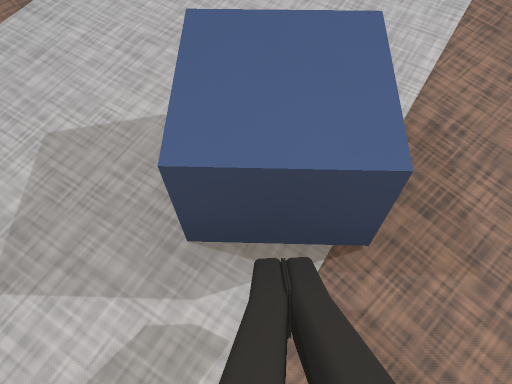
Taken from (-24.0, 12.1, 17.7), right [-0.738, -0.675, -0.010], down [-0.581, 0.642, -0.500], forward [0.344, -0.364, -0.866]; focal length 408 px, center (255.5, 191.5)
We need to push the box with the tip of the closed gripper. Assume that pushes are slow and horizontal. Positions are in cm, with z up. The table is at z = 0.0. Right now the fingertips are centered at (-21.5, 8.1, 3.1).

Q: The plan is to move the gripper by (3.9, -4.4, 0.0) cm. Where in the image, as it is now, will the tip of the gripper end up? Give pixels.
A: (281, 149)

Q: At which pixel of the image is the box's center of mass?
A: (280, 131)

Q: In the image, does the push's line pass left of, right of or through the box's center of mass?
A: Through it

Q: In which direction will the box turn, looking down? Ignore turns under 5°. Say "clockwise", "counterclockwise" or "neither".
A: neither

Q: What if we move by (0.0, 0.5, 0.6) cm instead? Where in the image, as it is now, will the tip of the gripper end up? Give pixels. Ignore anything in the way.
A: (275, 285)

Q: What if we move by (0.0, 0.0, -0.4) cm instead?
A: (283, 282)
